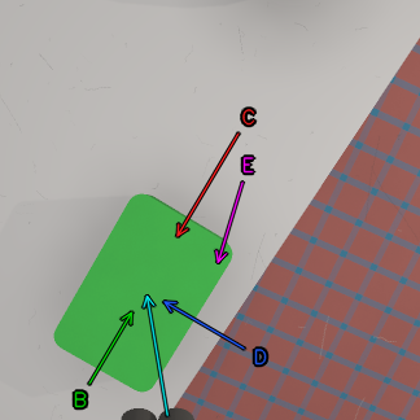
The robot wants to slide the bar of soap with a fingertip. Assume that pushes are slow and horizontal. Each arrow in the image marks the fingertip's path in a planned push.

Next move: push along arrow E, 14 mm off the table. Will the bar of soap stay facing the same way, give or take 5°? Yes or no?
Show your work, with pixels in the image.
The push goes from (242, 182) to (218, 262).
In the image, it goes mostly down.
The center of mass is at (144, 290).
The push's line passes right of the center of mass.
Pushing down, right of the center of mass, turns it clockwise.
Answer: No
